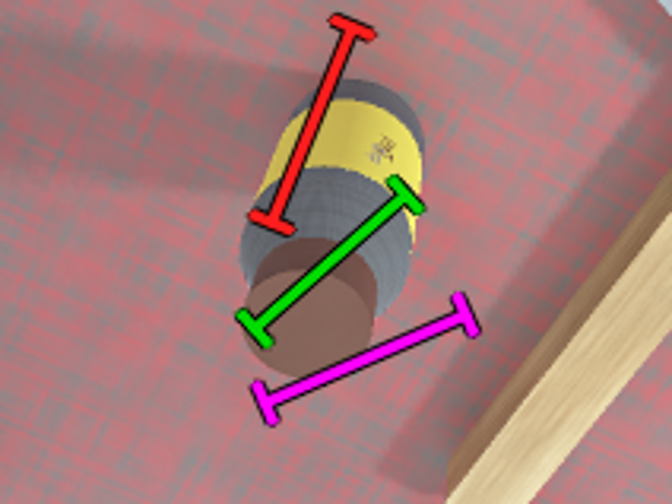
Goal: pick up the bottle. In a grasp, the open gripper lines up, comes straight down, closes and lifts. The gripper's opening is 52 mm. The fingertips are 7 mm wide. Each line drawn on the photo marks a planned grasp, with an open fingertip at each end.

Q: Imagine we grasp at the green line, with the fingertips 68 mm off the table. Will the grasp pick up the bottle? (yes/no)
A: yes
